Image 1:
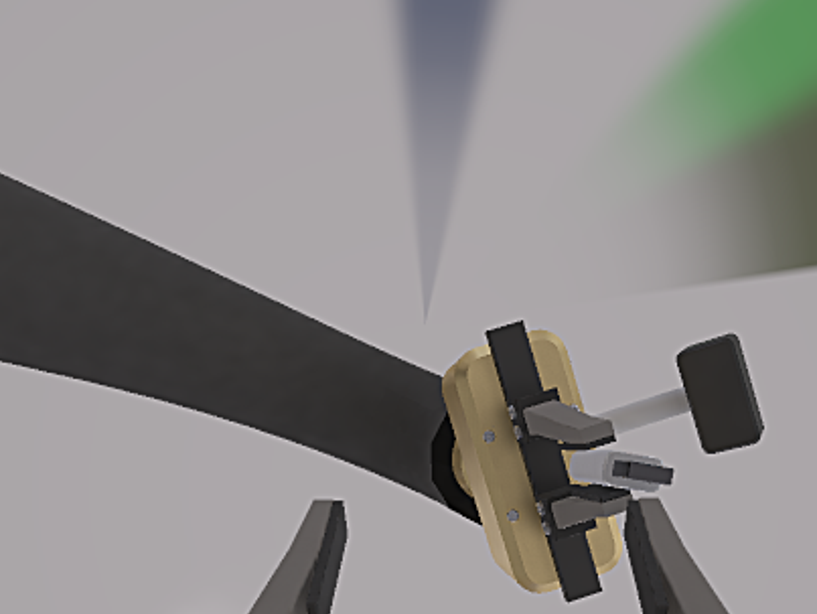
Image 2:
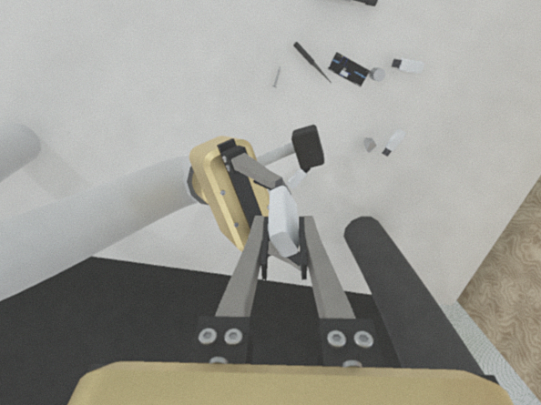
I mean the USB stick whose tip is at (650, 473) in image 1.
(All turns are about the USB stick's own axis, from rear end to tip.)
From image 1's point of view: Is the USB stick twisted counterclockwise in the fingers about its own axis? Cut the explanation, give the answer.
no

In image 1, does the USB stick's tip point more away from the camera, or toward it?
toward

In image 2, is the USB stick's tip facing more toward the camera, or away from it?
away

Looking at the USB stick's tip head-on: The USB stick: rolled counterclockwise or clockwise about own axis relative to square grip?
clockwise
